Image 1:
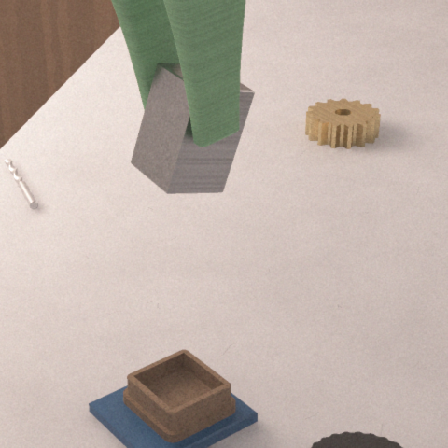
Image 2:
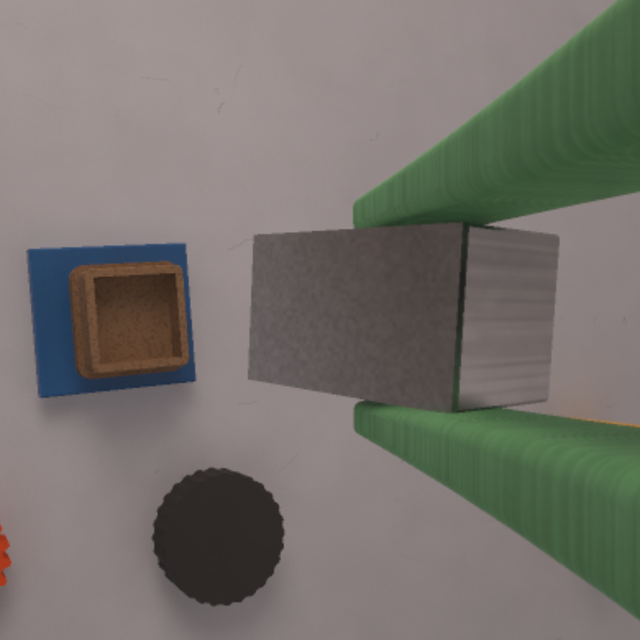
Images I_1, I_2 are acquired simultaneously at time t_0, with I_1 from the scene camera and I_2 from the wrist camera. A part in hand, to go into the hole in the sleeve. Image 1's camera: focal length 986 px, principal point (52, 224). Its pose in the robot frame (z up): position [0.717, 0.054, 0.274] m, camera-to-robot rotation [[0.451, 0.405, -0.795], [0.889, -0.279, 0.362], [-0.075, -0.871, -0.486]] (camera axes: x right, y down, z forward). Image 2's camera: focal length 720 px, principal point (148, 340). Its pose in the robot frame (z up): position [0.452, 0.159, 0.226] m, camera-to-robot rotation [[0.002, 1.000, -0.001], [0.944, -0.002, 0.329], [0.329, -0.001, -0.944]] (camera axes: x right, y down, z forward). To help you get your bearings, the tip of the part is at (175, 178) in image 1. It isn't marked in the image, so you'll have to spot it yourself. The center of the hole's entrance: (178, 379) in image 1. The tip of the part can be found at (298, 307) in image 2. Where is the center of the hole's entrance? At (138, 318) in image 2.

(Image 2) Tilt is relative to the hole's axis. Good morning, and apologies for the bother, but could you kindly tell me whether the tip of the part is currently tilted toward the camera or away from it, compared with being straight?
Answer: Toward

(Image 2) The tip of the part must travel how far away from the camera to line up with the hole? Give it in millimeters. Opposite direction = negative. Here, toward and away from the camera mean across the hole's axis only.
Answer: 0

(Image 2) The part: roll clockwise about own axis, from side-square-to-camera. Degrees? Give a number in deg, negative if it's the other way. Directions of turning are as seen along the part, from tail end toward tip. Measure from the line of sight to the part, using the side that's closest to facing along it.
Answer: -2

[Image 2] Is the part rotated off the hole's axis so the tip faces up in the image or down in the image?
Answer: up

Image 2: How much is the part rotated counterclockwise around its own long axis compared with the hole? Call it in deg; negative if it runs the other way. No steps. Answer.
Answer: -4

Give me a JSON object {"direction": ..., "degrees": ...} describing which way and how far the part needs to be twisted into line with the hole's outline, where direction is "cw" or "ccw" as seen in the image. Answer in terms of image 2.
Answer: {"direction": "ccw", "degrees": 4}
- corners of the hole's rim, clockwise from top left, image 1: (133, 375), (183, 352), (224, 384), (172, 409)
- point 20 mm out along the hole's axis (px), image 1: (177, 340)
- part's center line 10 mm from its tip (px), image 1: (183, 153)
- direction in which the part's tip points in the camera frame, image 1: [-0.21, 0.88, 0.43]
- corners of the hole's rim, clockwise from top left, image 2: (93, 277), (175, 272), (182, 357), (100, 365)
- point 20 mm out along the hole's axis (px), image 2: (161, 316)
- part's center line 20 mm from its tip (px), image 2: (392, 313)
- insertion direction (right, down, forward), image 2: [-0.33, 0.00, 0.94]
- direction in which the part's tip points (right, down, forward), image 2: [-0.58, -0.08, 0.81]
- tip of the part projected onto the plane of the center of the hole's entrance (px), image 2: (138, 321)
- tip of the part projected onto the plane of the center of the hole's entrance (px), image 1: (179, 381)
